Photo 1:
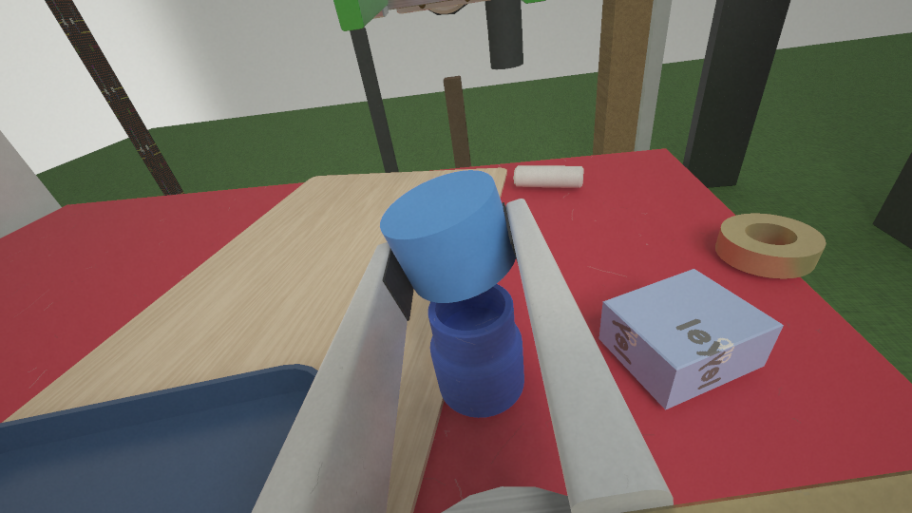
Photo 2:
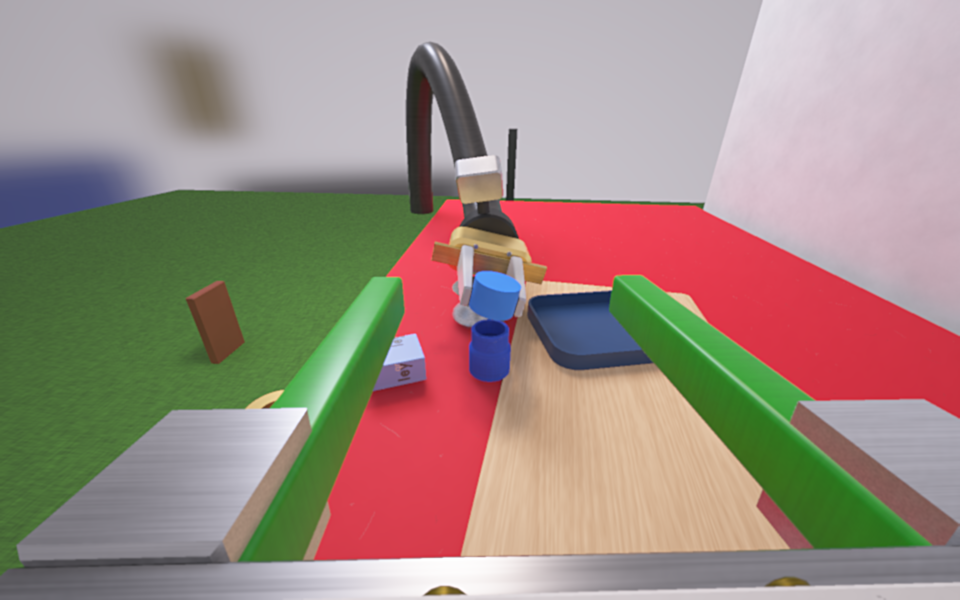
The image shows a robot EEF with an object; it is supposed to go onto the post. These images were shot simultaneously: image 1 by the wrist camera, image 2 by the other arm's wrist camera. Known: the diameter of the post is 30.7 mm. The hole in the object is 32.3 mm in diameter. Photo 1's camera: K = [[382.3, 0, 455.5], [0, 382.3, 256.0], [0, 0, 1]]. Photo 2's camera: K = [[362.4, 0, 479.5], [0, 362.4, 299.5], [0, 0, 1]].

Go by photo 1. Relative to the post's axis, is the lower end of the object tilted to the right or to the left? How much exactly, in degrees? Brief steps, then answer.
Lower end at (463, 263)
20 mm back along its center line: (441, 213)
If it were straight, that would be at (455, 210)
The difference has a component of 14.7 px to the left
At about 3.31 px/mm, that's 14.7 / 3.31 = 4.4 mm
Its back end leans asin(4.4 / 20) = 13° that way, so its lower end points to the right
=> 13° right
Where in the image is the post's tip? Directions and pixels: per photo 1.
(469, 304)
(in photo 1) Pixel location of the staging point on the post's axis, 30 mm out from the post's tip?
(459, 233)
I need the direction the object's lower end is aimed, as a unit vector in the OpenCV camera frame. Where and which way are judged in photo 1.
[0.35, 0.76, 0.54]
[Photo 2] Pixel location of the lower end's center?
(490, 308)
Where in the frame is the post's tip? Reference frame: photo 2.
(490, 328)
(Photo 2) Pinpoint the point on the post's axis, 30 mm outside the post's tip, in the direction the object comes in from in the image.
(491, 295)
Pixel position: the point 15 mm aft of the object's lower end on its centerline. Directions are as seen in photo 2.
(495, 292)
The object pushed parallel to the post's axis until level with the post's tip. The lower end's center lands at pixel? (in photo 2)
(490, 328)
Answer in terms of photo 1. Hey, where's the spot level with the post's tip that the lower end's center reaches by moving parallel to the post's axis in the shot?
(469, 304)
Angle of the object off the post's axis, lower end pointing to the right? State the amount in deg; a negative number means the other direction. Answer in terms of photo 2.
-13
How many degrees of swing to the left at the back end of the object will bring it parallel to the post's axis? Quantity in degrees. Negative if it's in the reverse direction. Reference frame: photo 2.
13
